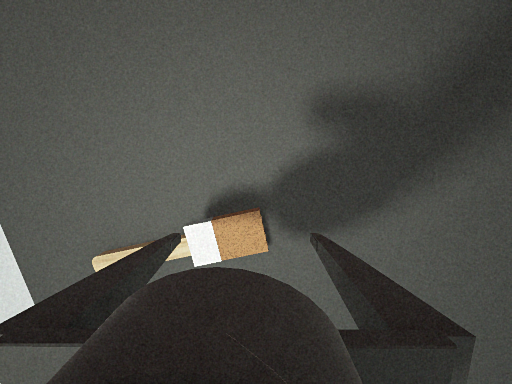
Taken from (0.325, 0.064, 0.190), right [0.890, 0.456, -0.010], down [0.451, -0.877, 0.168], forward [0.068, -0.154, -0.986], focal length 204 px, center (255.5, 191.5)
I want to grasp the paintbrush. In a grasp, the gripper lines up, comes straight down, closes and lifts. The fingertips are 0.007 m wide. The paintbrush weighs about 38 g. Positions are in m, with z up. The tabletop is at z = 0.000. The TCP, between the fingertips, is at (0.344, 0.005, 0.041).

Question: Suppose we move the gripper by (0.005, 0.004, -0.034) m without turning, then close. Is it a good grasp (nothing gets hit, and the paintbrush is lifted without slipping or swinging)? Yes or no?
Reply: No

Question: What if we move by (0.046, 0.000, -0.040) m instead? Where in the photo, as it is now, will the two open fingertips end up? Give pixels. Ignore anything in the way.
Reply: (238, 241) and (340, 241)

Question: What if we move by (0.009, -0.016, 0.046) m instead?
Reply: (154, 299) and (331, 300)

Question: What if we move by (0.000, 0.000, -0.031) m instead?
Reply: (193, 224) and (301, 224)

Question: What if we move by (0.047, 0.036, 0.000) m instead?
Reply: (255, 224) and (386, 224)

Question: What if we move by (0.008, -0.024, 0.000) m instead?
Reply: (178, 267) and (304, 267)

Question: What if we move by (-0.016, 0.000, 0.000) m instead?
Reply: (162, 229) and (292, 228)

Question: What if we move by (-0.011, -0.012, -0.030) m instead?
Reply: (176, 230) and (284, 230)
